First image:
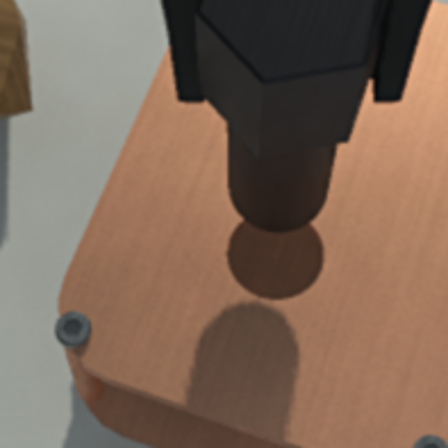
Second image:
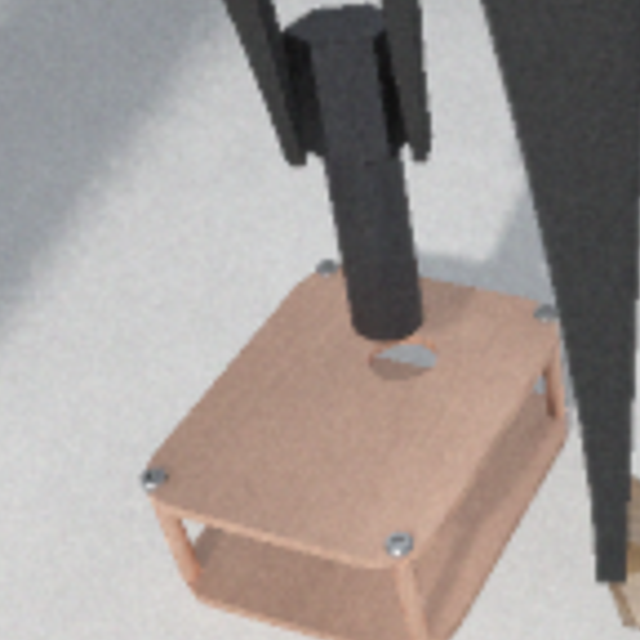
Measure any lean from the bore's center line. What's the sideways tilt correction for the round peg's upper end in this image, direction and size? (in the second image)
Left, 2°

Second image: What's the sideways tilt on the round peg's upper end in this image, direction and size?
Right, 2°

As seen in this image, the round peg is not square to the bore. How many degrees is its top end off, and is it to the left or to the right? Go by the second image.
2 degrees, to the right

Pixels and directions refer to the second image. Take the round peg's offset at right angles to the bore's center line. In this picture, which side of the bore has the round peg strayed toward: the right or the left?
It has strayed toward the left.

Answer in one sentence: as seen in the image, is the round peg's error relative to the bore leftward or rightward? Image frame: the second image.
Its error is leftward.

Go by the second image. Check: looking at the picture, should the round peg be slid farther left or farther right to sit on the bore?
Farther right

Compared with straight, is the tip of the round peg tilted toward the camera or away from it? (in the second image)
The tip is tilted 7° toward the camera.

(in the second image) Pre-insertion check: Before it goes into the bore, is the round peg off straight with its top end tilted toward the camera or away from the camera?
Its top end is tilted 7° away from the camera.

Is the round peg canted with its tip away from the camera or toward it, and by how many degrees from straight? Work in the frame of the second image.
Tip toward the camera, 7°

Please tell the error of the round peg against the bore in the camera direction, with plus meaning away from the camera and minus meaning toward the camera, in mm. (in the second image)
-5.8 mm
